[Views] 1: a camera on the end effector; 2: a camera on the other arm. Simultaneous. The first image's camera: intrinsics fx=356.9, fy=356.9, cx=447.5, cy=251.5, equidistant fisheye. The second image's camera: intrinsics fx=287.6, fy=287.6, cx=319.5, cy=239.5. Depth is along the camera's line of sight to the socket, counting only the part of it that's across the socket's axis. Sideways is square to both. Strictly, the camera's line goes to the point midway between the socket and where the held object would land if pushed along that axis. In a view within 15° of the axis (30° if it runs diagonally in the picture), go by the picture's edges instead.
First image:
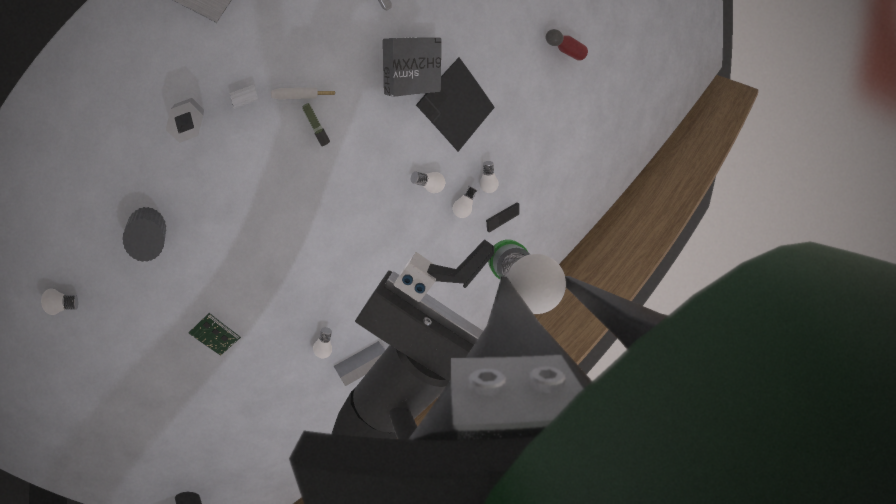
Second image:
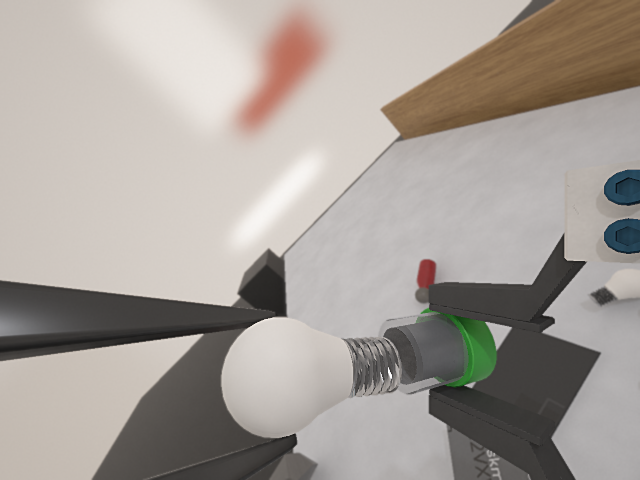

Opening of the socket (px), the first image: (515,266)
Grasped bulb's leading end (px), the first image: (514,266)
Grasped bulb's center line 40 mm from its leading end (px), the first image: (545,291)
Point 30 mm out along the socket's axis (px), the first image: (530,280)
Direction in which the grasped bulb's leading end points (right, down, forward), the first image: [-0.12, -0.20, 0.97]
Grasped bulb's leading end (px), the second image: (386,363)
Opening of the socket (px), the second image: (397,355)
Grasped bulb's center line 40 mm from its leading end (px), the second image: (229,376)
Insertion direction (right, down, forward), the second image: [0.92, -0.03, 0.39]
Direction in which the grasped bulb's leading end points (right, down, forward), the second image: [0.92, 0.09, 0.38]
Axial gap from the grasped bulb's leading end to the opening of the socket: 3.8 mm
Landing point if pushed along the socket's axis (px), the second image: (398,361)
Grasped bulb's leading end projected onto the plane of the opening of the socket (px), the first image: (513,265)
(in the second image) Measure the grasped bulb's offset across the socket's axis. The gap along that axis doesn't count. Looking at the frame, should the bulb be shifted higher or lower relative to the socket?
Higher
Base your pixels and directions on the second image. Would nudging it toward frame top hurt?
No
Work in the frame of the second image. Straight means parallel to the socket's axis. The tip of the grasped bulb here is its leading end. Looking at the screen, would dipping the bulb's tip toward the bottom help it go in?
No
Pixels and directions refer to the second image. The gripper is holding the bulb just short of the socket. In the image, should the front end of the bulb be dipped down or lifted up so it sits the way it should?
up
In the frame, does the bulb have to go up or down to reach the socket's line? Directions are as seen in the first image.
It has to go down in the frame.
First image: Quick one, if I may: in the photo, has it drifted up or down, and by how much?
Up, 0.8 mm
